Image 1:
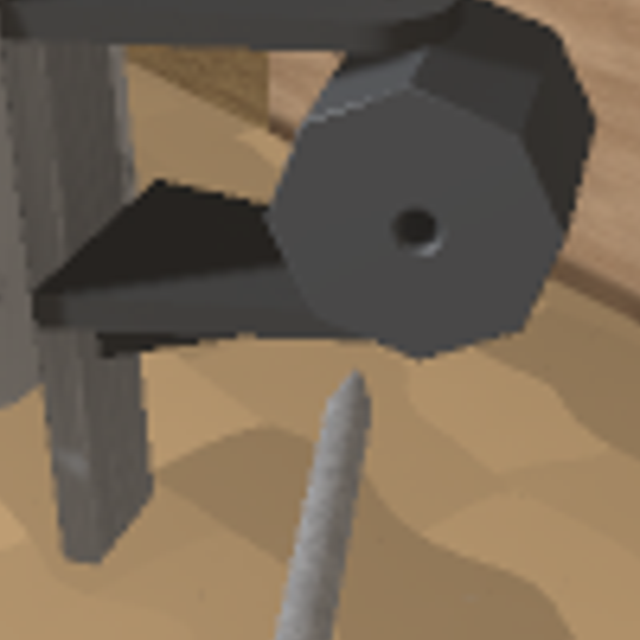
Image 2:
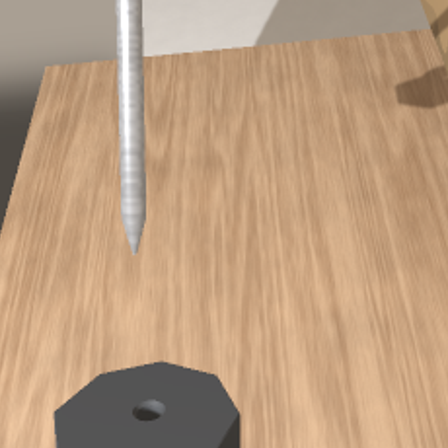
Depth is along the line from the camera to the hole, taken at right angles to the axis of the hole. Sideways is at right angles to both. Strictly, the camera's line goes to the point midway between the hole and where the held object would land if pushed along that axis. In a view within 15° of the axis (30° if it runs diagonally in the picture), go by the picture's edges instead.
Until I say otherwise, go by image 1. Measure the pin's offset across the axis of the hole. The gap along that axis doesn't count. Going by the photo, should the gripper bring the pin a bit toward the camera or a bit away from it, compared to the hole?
A bit away from the camera, 1 mm.
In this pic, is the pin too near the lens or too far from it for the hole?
Too near
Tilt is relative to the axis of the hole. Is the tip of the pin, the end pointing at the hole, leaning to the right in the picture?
No
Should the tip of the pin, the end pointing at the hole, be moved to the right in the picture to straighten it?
Yes
